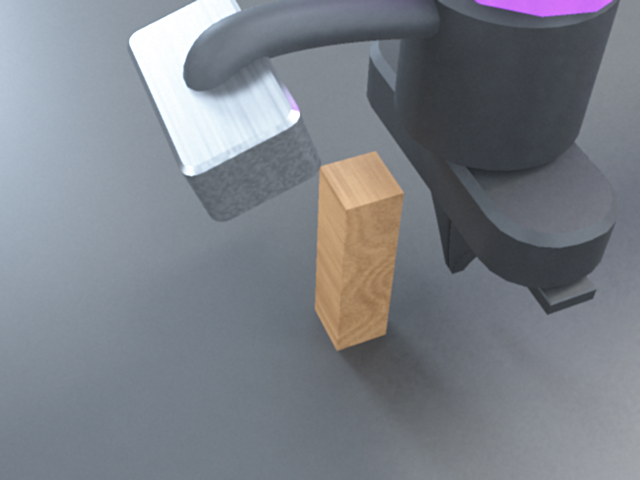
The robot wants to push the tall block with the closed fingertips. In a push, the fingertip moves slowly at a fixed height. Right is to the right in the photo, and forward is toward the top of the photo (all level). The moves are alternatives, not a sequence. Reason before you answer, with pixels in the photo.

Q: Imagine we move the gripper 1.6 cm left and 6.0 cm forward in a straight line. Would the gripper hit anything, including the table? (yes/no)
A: Path of the gripper's tip: (454, 268) to (404, 162)
Height above the table: 1.3 cm to 1.3 cm
Nothing is in the way.
Answer: no

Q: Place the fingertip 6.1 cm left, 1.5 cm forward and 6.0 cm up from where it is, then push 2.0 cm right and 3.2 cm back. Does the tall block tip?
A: Center of mass: (355, 256)
Path: (303, 125) to (361, 190)
The push is 7.3 cm up, and the edge of the base is 1.1 cm past the center of mass.
Tipping takes table friction over about 0.2, and most tables have more.
Answer: Yes.
